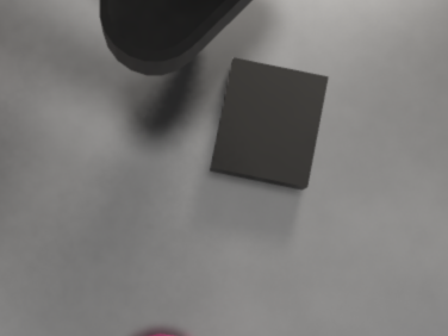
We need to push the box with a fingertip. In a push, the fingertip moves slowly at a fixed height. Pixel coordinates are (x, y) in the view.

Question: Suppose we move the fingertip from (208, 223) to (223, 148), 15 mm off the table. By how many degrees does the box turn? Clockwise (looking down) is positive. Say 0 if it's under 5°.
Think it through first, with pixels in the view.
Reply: In the view, it goes mostly up.
The center of mass is at (268, 124).
The push's line passes left of the center of mass.
Pushing up, left of the center of mass, turns it clockwise.
Answer: 16
